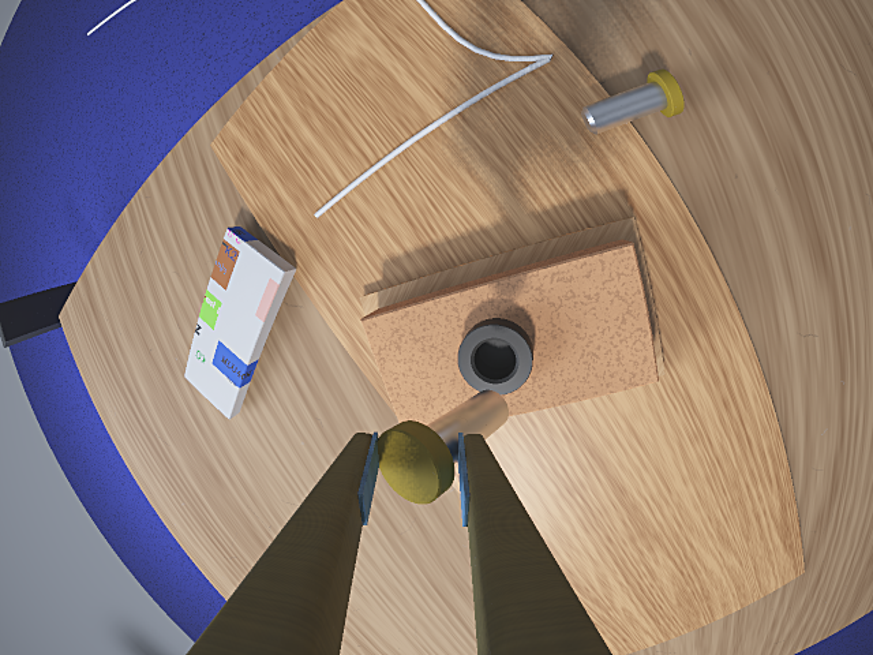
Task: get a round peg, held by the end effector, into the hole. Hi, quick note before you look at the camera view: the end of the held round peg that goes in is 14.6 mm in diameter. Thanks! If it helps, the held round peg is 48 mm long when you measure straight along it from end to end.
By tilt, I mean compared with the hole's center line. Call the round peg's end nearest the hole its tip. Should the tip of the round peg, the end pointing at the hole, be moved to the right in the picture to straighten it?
No
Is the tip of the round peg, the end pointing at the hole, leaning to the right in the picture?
Yes
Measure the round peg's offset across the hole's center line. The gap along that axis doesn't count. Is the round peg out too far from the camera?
Yes
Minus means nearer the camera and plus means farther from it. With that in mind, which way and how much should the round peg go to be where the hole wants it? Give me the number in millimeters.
-4.8 mm
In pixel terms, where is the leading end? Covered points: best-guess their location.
(493, 406)
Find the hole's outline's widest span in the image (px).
43
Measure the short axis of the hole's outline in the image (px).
40
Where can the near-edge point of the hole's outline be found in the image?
(500, 341)
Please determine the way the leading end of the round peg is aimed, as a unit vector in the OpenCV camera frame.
[0.60, -0.20, 0.77]
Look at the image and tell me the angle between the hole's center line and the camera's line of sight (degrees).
21.5
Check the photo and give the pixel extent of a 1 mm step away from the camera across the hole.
2.2
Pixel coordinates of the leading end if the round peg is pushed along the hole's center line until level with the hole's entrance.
(502, 374)
